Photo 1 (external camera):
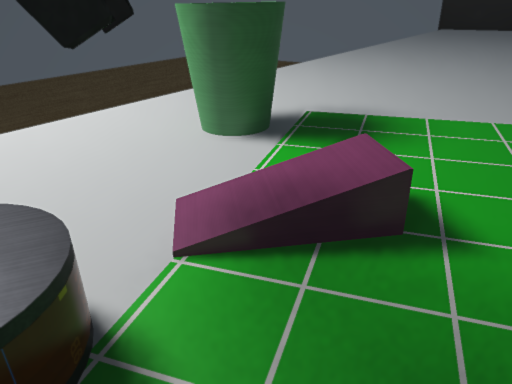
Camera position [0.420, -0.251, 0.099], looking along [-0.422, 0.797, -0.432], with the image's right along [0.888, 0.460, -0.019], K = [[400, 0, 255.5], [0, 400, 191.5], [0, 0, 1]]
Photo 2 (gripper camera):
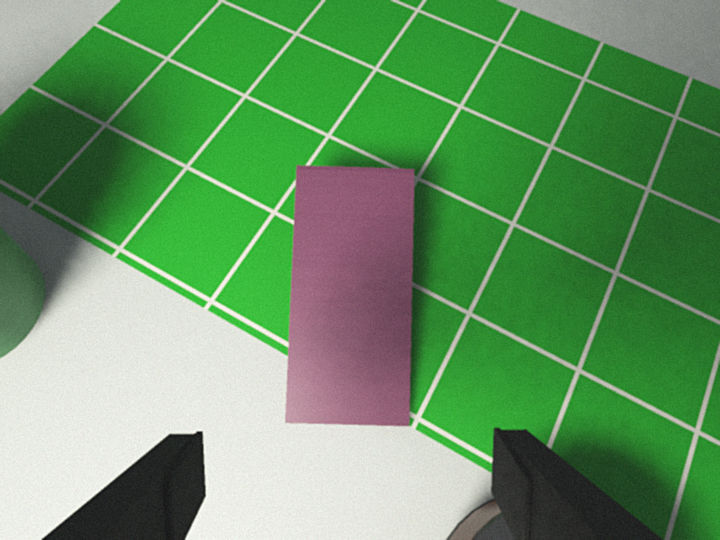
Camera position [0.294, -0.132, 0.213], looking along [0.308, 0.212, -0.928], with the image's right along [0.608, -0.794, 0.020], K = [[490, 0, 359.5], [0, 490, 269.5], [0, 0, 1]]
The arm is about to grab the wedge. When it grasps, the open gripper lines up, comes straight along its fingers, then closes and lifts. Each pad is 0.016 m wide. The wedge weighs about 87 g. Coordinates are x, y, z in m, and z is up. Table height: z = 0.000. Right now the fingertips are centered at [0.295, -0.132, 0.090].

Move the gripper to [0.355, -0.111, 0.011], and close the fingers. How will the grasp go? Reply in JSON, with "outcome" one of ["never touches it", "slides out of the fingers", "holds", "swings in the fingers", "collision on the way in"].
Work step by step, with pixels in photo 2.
Open fingertips: [318, 313] and [473, 312]
Their height above the table: 0.011 m
Way in: a finger hits the wedge at [316, 334].
Answer: {"outcome": "collision on the way in"}
